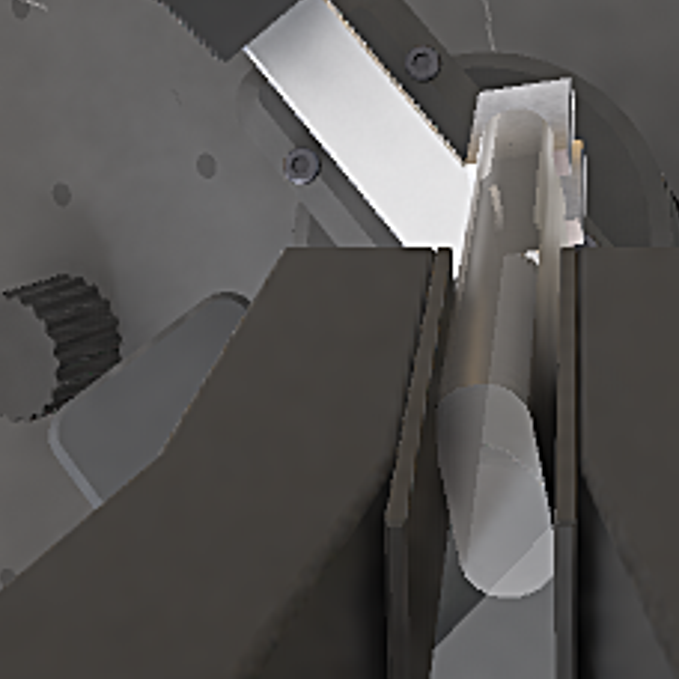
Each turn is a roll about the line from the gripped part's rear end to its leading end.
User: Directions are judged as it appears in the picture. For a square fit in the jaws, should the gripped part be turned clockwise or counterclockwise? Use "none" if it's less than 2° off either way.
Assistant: clockwise
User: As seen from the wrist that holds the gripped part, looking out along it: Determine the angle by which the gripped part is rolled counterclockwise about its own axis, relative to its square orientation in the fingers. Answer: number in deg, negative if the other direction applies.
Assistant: 10
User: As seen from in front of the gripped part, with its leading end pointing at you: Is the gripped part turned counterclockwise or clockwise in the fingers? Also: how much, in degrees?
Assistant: 10° clockwise
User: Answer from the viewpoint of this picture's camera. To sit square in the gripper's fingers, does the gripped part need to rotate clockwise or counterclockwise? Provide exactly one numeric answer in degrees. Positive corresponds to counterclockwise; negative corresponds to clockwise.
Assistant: -10
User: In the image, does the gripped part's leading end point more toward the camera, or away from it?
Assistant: away
